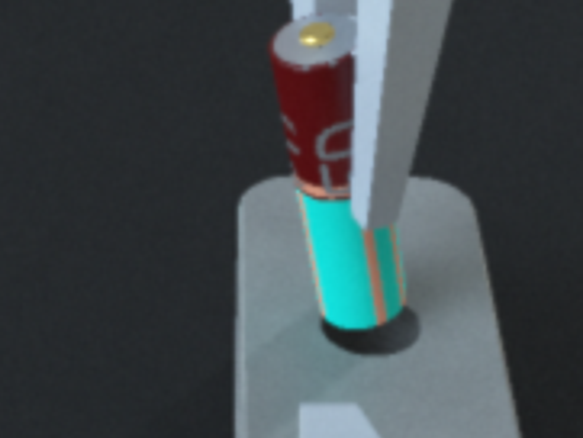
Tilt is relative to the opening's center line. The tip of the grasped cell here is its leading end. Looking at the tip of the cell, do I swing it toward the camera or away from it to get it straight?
Toward

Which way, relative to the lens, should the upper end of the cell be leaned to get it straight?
Away from the lens

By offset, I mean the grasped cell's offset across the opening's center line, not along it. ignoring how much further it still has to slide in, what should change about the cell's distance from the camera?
make it closer

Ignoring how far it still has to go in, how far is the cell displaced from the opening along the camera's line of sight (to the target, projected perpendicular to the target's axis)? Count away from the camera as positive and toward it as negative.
+2.8 mm

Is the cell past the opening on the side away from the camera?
Yes

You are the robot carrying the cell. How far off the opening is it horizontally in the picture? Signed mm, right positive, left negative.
-1.6 mm

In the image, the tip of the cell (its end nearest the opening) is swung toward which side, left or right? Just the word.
right

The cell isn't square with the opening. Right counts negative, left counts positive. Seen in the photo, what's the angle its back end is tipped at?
11°
